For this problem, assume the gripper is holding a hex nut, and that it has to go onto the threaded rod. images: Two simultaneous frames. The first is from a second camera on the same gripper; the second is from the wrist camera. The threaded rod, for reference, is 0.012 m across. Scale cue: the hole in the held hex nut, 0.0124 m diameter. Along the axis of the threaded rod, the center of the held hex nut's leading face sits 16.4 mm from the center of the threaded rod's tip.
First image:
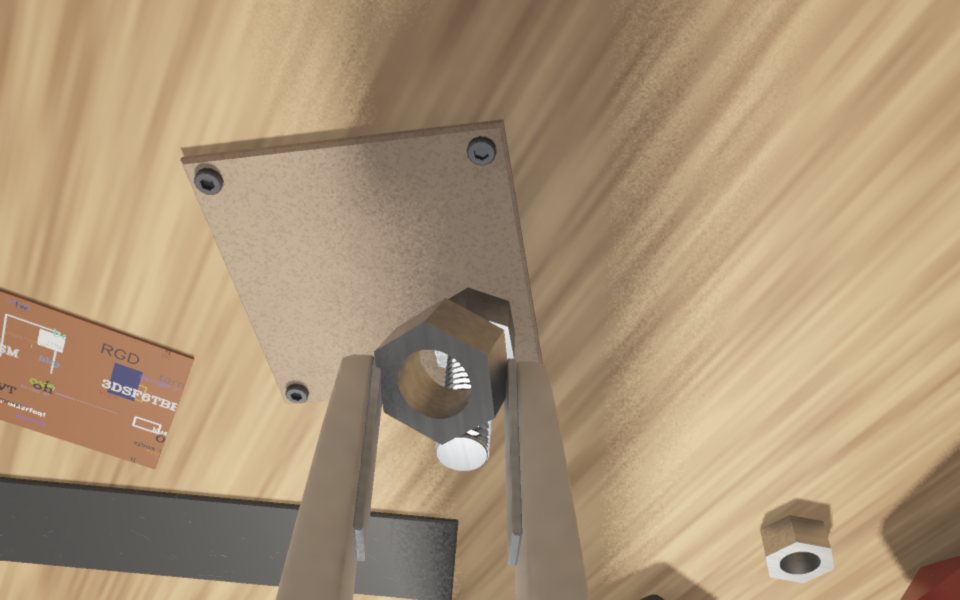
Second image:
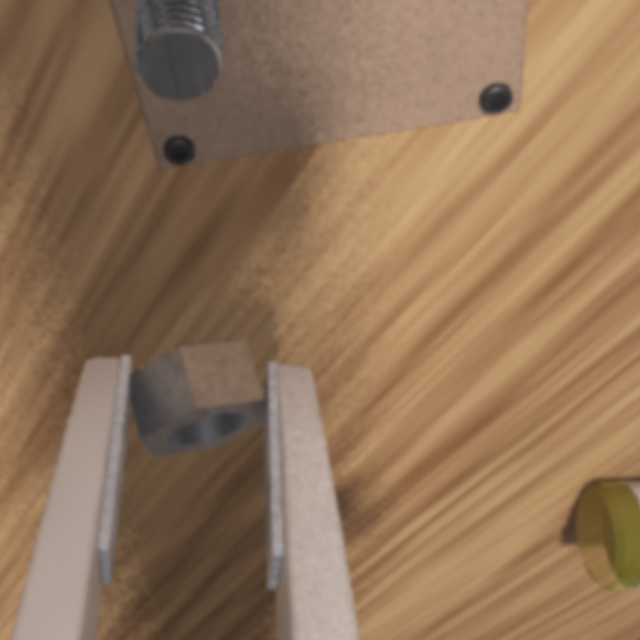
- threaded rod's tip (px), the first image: (461, 454)
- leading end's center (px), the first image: (453, 357)
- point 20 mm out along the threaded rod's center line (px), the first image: (453, 532)
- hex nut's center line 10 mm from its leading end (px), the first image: (434, 384)
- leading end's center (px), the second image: (190, 369)
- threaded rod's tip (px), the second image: (179, 67)
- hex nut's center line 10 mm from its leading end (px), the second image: (207, 428)
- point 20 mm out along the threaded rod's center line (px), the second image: (181, 164)
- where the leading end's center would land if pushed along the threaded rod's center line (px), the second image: (187, 292)
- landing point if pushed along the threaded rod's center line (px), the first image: (461, 296)
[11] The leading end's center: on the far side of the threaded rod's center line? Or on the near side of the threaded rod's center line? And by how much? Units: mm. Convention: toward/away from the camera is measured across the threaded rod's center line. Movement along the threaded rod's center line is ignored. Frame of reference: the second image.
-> far side, 44.6 mm
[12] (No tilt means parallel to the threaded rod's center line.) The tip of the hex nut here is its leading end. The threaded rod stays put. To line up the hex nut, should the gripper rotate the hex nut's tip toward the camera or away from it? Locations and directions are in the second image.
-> Rotate the tip 16.5° away from the camera.
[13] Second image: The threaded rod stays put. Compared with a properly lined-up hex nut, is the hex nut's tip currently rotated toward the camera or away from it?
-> The tip is rotated 16.5° toward the camera.
